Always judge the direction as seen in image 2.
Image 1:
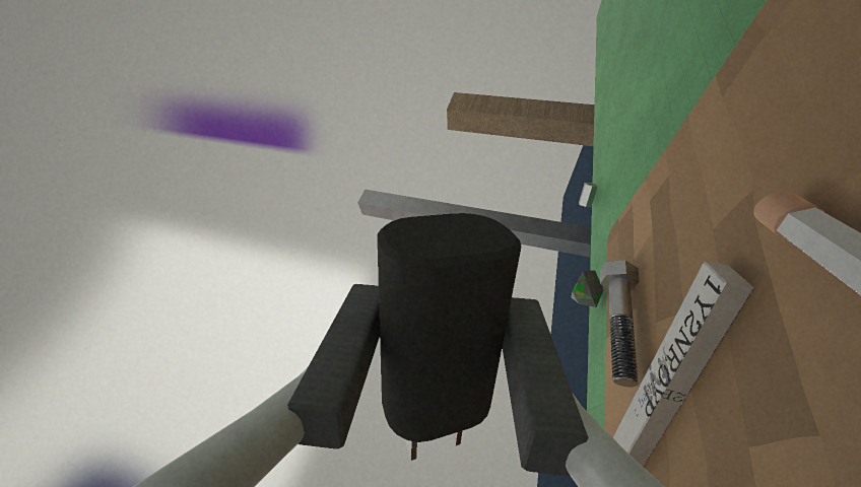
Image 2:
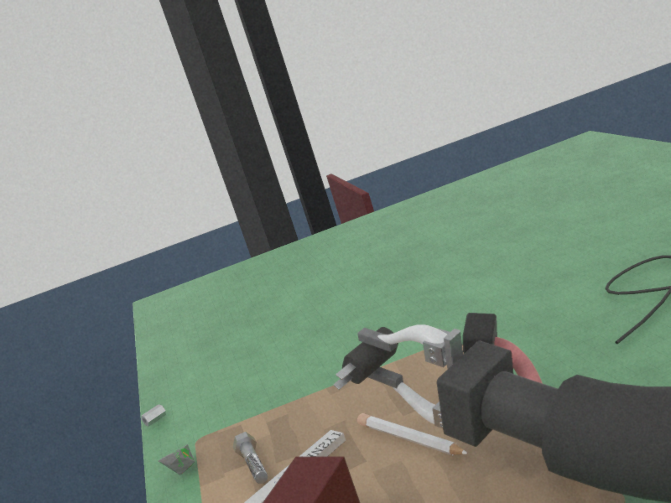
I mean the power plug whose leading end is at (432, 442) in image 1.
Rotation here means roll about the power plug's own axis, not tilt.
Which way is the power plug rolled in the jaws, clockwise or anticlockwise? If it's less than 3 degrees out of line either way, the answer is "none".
clockwise
